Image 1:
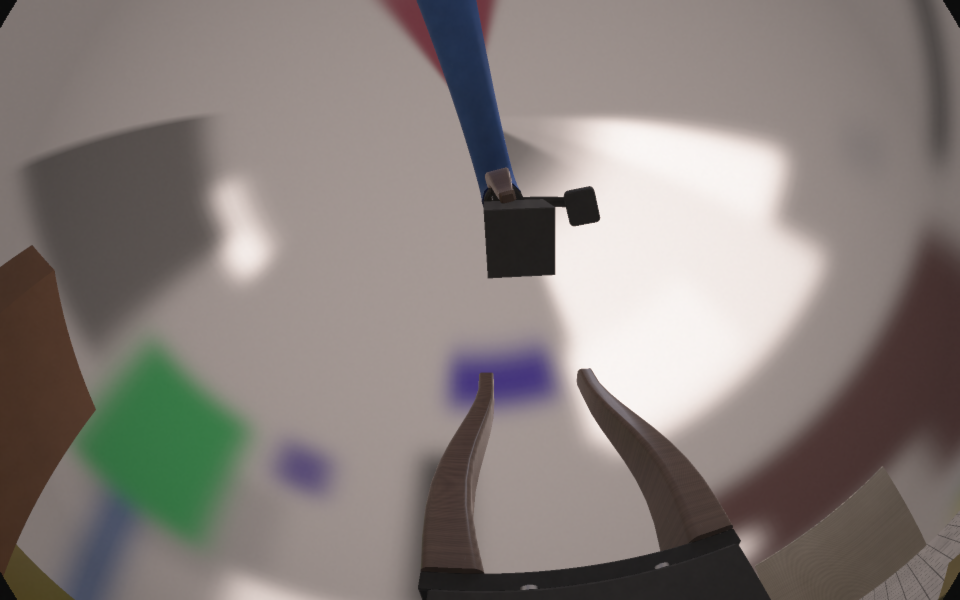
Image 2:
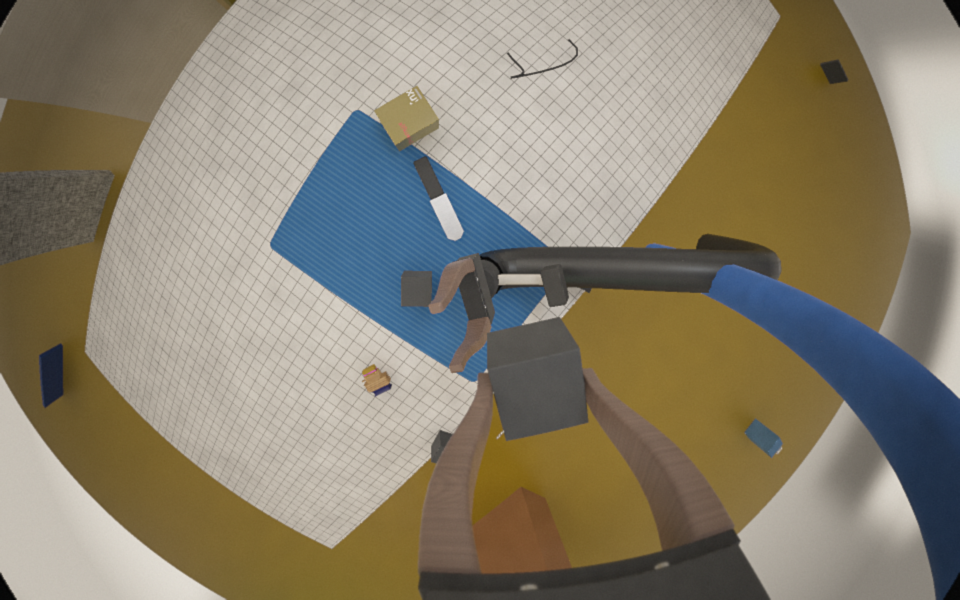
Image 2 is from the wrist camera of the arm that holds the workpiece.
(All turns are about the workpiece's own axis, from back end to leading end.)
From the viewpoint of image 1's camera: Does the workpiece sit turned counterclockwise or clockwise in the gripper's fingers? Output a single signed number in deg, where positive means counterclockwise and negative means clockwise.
-12
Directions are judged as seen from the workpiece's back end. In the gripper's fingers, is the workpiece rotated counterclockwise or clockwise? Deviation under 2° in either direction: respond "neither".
counterclockwise
